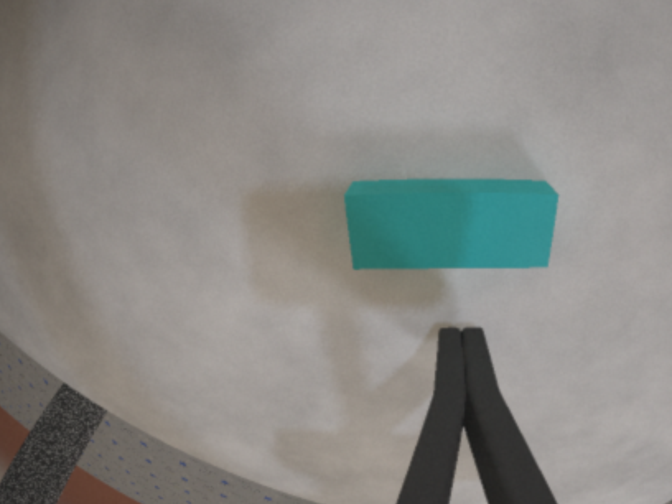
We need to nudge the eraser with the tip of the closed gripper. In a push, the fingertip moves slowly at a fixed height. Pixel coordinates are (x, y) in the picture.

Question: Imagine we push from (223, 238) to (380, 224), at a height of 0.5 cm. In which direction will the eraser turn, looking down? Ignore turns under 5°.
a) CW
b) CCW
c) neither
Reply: c
